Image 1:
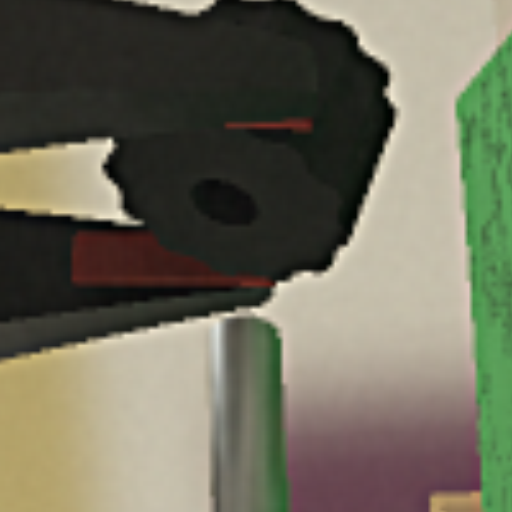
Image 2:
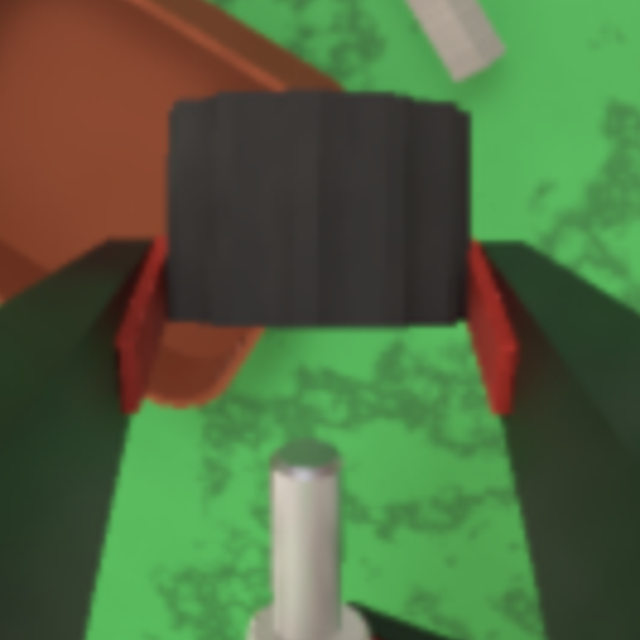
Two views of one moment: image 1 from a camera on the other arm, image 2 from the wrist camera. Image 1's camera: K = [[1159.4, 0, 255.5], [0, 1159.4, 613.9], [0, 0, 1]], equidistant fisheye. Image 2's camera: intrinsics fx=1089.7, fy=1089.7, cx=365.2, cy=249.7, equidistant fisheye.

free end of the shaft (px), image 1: [243, 329]
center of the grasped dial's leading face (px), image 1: [224, 203]
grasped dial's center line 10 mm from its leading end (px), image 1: [251, 143]
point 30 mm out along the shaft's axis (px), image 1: [234, 125]
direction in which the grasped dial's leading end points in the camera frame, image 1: [-0.32, 0.90, -0.28]
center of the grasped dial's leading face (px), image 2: [316, 319]
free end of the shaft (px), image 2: [307, 453]
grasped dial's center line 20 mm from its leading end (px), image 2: [319, 123]
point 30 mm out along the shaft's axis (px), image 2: [307, 191]
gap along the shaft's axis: 16.9 mm
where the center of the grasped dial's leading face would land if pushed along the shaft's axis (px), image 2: [315, 461]
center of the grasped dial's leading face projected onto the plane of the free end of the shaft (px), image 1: [228, 324]
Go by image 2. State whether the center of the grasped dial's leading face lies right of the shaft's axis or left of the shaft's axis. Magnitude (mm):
right, 1.0 mm
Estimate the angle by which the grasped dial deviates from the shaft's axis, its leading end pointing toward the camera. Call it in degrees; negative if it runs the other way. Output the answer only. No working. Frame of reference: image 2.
21
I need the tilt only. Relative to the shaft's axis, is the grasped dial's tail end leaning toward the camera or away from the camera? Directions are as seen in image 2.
away
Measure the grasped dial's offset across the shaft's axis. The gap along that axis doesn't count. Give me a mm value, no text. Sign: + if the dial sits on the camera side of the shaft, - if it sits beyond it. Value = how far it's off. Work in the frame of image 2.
1.7
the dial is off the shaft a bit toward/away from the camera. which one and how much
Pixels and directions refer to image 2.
toward, 1.7 mm
